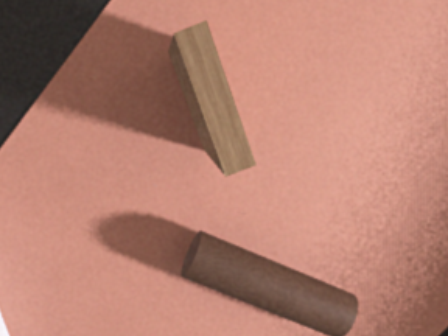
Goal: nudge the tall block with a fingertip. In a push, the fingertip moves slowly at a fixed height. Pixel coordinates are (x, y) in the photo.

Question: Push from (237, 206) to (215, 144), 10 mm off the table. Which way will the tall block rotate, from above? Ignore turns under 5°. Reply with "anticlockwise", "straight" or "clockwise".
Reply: straight
